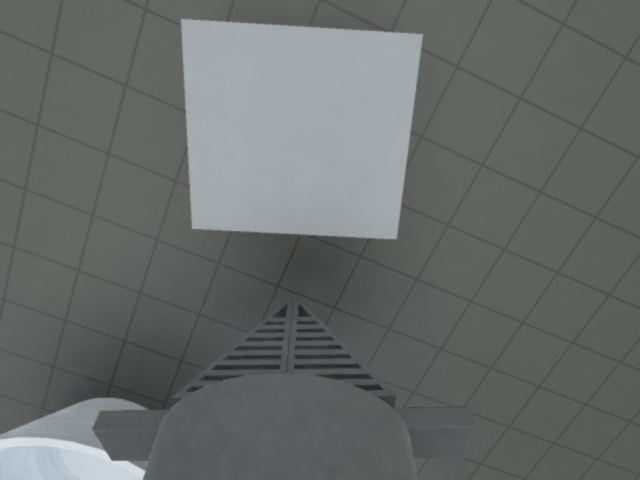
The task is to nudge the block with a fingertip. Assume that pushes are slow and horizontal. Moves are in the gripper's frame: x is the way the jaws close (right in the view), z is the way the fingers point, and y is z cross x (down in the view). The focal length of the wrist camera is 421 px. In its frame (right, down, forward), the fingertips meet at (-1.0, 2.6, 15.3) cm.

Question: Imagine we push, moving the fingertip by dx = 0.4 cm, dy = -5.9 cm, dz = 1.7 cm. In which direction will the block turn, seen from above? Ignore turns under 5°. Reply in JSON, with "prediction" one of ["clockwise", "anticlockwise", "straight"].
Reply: {"prediction": "straight"}

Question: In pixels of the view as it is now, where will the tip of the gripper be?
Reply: (300, 138)
